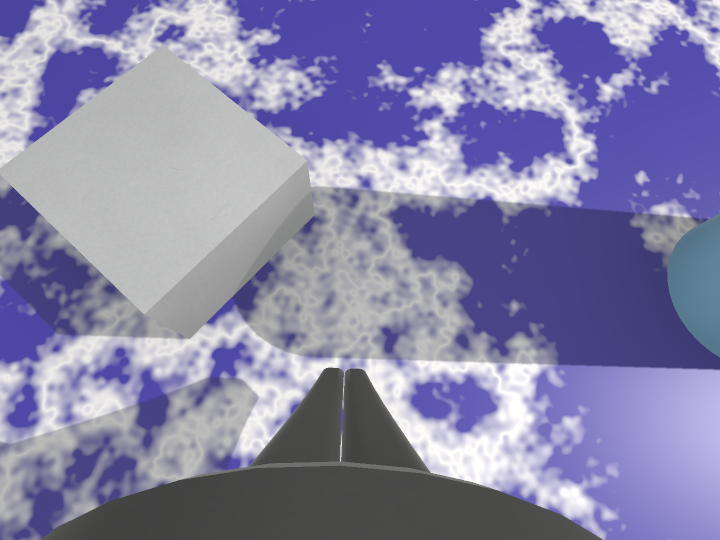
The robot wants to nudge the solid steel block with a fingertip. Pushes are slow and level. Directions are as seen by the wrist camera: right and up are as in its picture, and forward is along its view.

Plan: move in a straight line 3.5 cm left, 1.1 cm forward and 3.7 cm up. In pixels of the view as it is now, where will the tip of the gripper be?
[200, 216]

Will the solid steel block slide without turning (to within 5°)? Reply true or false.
true

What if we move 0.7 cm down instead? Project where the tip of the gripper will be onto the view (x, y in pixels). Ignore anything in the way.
[344, 409]

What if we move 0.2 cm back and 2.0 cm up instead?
[343, 291]
